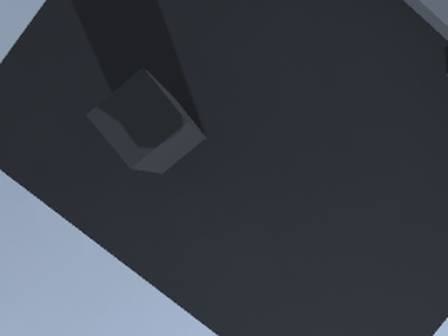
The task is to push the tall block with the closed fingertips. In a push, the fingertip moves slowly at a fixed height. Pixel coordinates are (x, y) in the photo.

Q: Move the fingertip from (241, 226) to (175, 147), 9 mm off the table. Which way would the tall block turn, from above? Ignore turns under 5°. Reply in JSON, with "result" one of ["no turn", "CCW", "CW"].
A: {"result": "no turn"}
